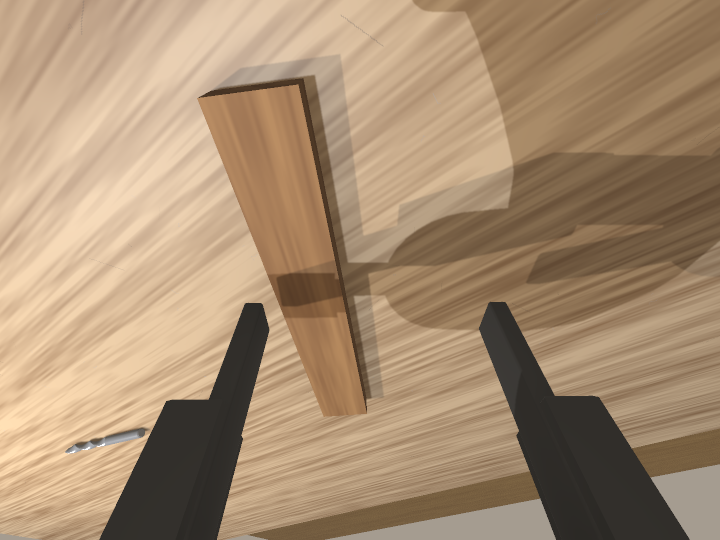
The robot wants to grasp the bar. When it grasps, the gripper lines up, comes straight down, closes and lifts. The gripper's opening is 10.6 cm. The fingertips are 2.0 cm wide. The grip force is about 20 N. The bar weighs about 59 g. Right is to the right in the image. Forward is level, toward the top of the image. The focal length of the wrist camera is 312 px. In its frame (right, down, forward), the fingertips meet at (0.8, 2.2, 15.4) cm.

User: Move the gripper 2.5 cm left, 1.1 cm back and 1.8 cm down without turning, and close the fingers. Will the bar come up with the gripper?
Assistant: Yes
